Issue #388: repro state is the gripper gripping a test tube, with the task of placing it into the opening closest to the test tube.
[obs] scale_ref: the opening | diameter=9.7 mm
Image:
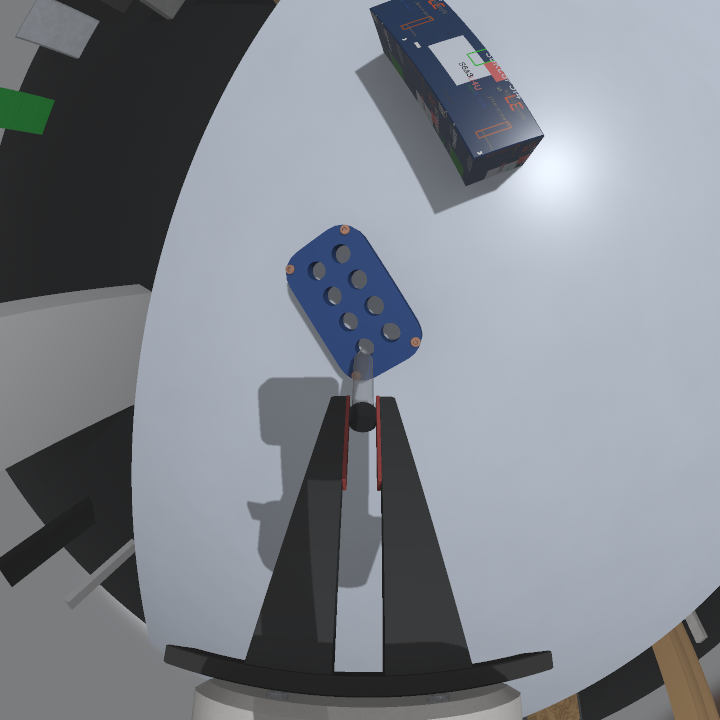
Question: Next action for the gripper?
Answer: Tilt the test tube's tail end 11° left and 27° up in the image, pivoting on its tip. Then guide it straight in.
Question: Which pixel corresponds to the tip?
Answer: [363, 349]
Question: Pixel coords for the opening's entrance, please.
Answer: [364, 348]
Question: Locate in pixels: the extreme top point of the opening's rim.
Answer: [364, 338]
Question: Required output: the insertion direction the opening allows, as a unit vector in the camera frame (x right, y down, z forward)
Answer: [0.23, -0.23, 0.95]
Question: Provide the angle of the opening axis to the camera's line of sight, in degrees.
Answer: 17°
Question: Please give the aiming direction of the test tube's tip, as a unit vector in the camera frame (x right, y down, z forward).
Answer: [0.02, -0.64, 0.76]
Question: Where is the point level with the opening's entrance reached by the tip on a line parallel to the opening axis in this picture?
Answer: [364, 348]
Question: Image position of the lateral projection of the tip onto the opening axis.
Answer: [363, 349]
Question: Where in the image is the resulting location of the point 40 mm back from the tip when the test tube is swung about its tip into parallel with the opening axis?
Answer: [340, 371]
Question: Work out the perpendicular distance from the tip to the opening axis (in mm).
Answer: 0.1 mm
